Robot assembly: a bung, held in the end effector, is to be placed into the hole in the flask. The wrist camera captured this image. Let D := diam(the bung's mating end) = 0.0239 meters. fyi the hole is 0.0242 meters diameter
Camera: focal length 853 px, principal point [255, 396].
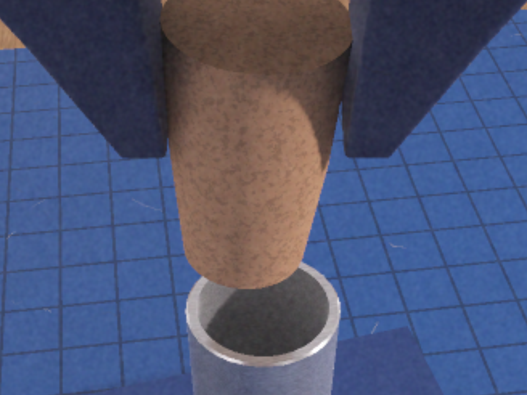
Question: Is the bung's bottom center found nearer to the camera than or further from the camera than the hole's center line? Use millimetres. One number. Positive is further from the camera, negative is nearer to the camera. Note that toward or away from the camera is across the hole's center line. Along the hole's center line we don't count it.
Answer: -1.0
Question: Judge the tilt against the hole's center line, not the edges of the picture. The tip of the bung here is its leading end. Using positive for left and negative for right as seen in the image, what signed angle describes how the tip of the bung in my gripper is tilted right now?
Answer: 3.3°
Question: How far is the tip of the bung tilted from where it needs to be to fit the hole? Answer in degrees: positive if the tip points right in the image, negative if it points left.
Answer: -3.3°
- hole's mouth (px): [263, 305]
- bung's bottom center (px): [243, 246]
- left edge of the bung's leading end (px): [183, 243]
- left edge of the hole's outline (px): [196, 306]
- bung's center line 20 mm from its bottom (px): [250, 145]
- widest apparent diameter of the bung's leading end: 119 px
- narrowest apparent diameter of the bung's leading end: 81 px
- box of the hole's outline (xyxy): [197, 260, 329, 356]
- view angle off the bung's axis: 47.7 deg
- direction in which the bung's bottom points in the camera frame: [-0.06, 0.61, 0.79]
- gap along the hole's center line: 15.4 mm
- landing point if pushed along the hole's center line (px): [244, 310]
